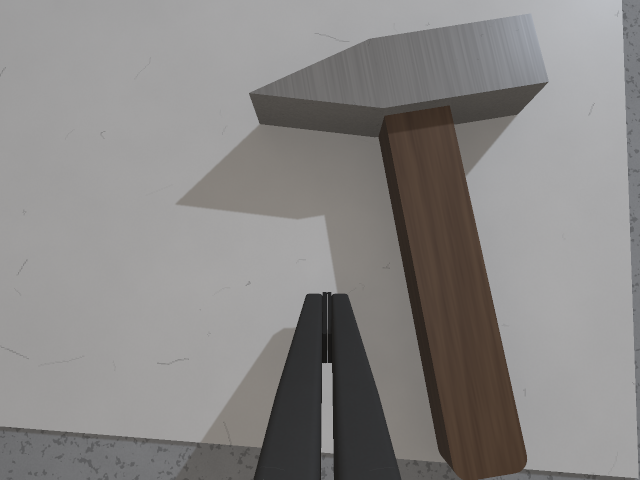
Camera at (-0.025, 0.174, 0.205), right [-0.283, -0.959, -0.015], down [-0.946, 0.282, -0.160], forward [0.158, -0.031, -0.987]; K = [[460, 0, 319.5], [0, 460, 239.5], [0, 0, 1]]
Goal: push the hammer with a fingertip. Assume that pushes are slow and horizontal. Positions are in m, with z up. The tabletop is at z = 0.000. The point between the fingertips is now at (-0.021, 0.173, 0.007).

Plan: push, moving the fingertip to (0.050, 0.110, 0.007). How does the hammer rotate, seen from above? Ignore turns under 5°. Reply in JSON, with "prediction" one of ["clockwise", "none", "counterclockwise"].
{"prediction": "counterclockwise"}
